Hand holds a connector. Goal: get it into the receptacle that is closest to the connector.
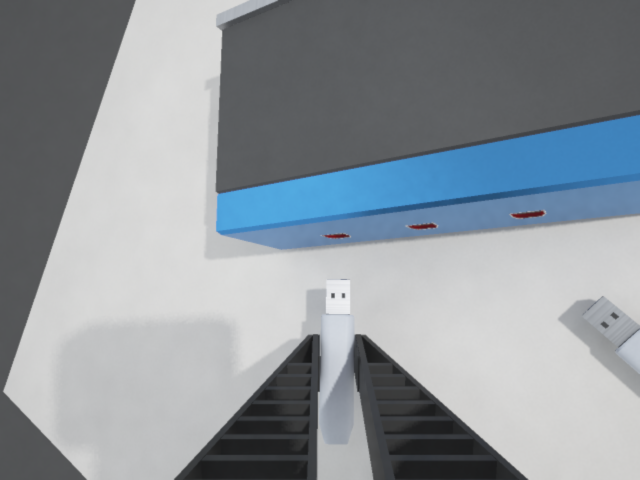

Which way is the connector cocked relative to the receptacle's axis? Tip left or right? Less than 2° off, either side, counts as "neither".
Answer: neither
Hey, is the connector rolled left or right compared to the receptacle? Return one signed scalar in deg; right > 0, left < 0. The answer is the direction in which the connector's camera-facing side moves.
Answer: 31
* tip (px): (337, 280)
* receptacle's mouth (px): (337, 236)
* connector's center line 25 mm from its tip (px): (337, 354)
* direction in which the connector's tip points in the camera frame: [0.02, -0.98, 0.22]
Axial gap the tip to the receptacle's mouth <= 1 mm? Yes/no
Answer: no
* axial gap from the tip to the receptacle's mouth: 15.7 mm
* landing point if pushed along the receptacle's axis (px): (337, 236)
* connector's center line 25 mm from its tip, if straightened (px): (338, 354)
